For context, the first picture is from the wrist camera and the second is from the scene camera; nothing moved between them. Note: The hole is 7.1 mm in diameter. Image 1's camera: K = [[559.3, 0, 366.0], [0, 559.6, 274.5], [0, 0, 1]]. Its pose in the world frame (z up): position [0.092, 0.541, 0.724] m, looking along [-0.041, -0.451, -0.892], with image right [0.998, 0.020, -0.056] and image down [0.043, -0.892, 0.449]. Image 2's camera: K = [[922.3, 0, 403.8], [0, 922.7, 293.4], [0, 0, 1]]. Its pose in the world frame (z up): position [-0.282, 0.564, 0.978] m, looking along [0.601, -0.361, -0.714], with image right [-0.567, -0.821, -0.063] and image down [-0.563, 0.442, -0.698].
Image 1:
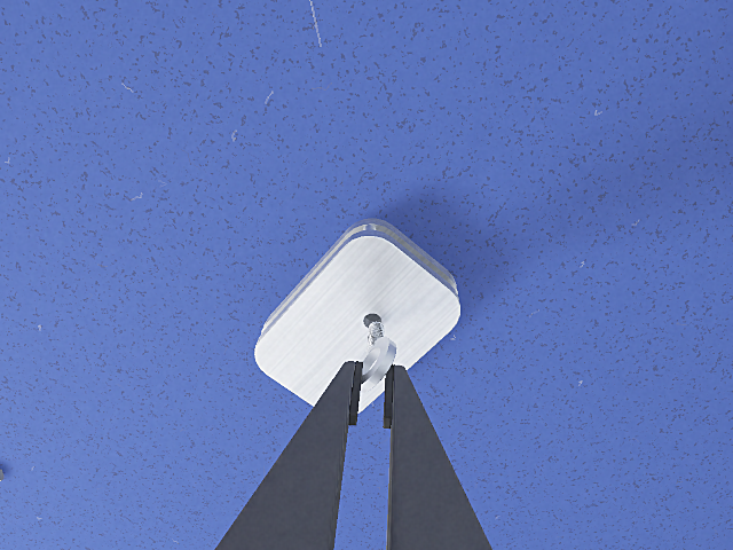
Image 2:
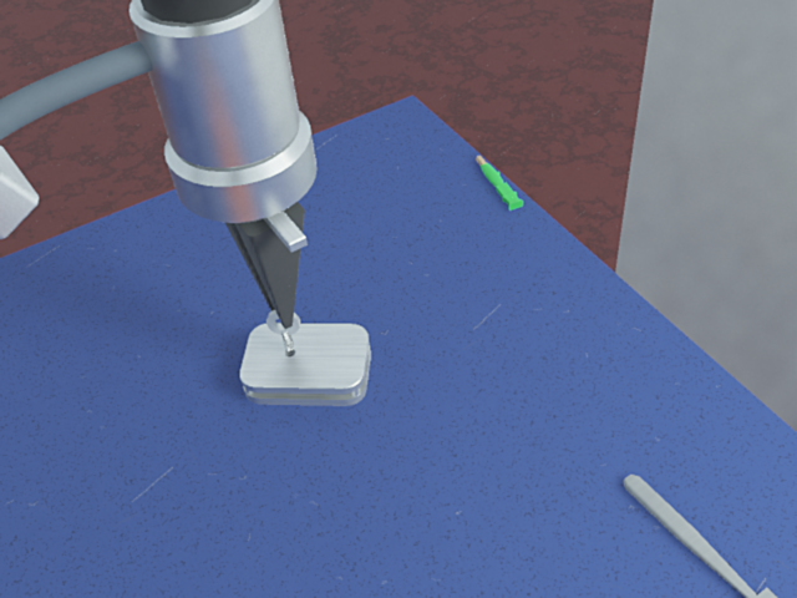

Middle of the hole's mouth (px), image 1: (372,321)
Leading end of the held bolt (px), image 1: (376,328)
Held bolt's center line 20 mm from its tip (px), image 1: (374,358)
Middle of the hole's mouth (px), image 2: (290,352)
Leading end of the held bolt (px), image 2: (289,347)
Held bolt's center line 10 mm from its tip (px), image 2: (287,336)
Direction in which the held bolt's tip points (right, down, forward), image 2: [0.07, 0.69, 0.72]
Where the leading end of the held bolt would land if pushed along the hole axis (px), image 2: (290,350)
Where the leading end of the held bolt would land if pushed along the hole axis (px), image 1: (376,323)
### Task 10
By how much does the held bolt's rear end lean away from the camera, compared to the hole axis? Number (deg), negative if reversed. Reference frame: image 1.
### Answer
-1
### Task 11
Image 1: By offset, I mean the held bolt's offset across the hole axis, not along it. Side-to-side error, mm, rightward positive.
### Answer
1.7 mm
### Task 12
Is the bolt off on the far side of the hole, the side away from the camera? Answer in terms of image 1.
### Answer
Yes
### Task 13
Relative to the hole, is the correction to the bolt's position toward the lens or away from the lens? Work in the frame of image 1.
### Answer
Toward the lens
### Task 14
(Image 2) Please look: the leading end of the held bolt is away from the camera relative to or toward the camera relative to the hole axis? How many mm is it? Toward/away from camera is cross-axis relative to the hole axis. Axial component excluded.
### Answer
Away, 1.9 mm
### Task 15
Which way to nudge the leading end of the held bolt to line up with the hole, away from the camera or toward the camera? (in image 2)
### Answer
Toward
